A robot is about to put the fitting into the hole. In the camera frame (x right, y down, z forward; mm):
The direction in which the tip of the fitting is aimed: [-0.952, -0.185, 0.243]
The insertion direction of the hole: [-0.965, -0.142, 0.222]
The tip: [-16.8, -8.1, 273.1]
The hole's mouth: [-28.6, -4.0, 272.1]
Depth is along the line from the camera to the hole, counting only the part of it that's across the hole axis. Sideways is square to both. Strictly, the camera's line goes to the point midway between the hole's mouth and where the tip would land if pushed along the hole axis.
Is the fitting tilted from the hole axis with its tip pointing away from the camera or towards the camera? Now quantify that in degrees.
away, 1°
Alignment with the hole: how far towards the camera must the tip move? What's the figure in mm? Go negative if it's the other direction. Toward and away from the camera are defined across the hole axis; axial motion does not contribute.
3.6
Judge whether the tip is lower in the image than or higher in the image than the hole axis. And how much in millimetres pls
higher, 5.7 mm
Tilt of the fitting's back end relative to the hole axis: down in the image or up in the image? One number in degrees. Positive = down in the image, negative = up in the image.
3
